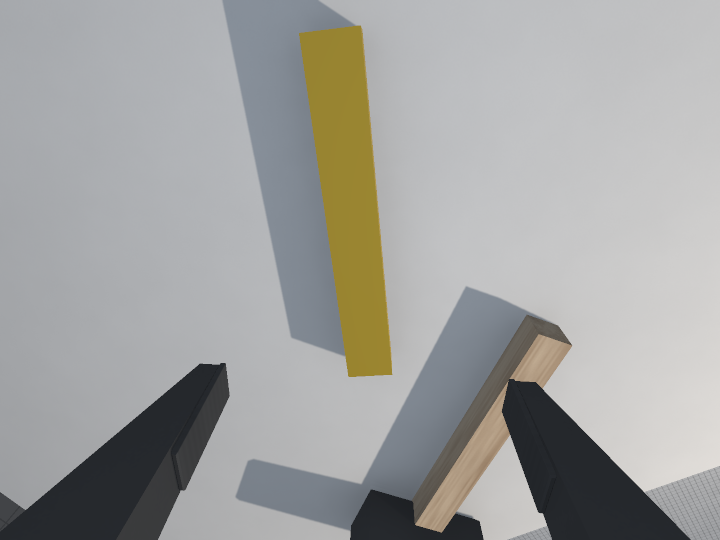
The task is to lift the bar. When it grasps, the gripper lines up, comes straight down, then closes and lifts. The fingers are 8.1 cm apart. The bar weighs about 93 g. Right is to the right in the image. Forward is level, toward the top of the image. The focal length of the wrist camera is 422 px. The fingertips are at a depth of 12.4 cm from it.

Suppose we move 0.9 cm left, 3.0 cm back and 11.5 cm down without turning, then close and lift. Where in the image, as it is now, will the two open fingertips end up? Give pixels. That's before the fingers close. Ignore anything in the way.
(284, 290) and (426, 297)

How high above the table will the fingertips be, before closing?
1.9 cm

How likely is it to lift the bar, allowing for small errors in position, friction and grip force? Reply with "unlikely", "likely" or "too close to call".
too close to call

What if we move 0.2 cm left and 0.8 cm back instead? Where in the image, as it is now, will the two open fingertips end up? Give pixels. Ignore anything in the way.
(225, 399) and (494, 414)

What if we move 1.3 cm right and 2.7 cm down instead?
(289, 330) and (522, 343)
